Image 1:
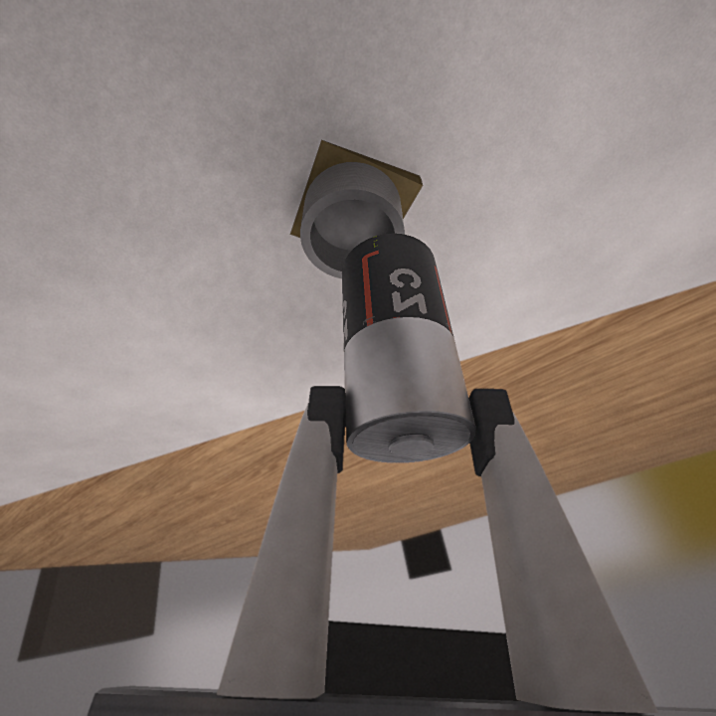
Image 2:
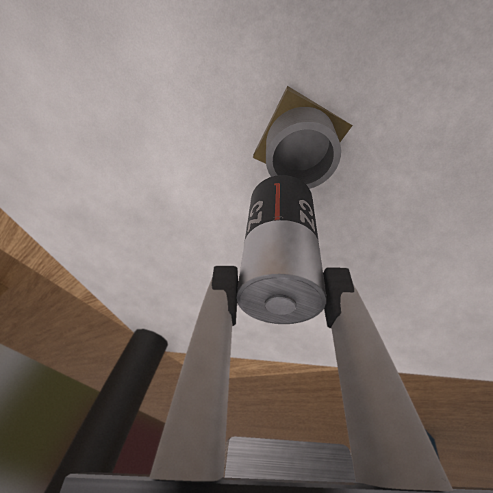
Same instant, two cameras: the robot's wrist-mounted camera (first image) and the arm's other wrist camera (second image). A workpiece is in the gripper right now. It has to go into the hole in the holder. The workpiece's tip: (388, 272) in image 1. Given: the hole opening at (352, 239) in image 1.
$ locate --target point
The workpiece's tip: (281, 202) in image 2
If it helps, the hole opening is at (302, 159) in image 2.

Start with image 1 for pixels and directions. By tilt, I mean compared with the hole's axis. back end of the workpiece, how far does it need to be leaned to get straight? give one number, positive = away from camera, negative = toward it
-3°

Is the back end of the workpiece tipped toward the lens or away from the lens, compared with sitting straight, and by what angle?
Away from the lens, 3°

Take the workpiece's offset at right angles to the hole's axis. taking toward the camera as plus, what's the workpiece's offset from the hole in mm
+6 mm

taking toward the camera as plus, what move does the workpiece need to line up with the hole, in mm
-6 mm

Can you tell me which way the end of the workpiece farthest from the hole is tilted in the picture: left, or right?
Right
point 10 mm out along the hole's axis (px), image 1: (352, 258)
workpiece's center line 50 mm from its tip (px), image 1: (410, 442)
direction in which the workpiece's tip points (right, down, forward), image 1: [-0.04, -0.82, 0.57]
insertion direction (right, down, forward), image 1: [-0.01, -0.79, 0.61]
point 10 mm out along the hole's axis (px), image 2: (304, 171)
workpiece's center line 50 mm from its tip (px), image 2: (280, 303)
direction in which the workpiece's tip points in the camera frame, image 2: [0.10, -0.71, 0.70]
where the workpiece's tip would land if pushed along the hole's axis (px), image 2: (279, 171)
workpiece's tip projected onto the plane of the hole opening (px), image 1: (384, 222)
